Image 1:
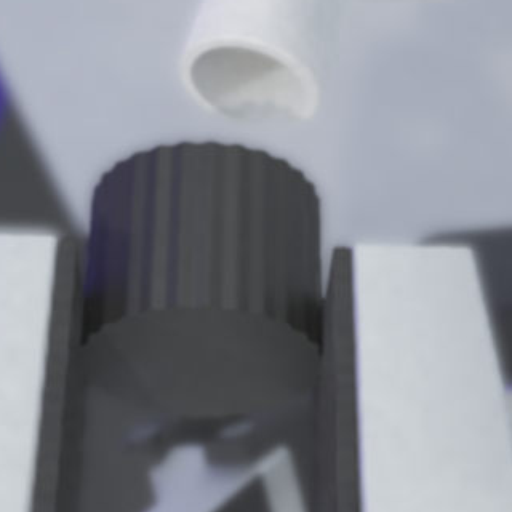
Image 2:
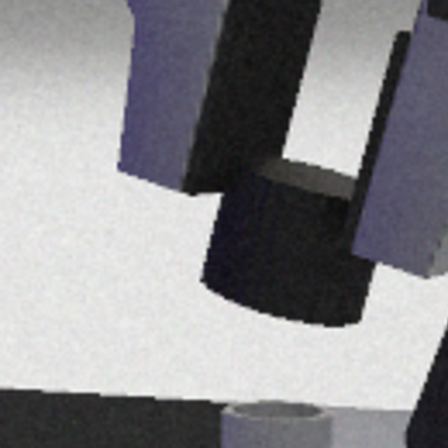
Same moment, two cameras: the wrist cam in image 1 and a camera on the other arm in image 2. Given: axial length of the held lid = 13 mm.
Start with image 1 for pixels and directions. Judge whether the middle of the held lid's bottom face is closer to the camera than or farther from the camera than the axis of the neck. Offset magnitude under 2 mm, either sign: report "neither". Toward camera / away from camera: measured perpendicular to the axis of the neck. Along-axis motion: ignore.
neither

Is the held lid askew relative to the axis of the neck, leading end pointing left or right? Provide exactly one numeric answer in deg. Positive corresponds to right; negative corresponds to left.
-15
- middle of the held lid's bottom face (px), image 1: [206, 206]
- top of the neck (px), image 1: [248, 86]
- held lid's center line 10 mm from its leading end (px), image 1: [202, 329]
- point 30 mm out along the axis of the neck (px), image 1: [125, 436]
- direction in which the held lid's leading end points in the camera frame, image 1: [0.02, -0.84, 0.54]
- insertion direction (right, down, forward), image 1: [0.28, -0.81, 0.52]
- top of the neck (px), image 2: [277, 410]
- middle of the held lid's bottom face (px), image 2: [280, 298]
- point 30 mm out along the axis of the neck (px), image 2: [282, 112]
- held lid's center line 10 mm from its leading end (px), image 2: [305, 203]
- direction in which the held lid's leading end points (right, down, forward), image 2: [-0.23, 0.95, 0.22]
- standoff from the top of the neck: 11 mm
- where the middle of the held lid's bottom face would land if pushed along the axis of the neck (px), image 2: [278, 409]
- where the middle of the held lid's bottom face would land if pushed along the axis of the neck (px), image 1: [248, 85]
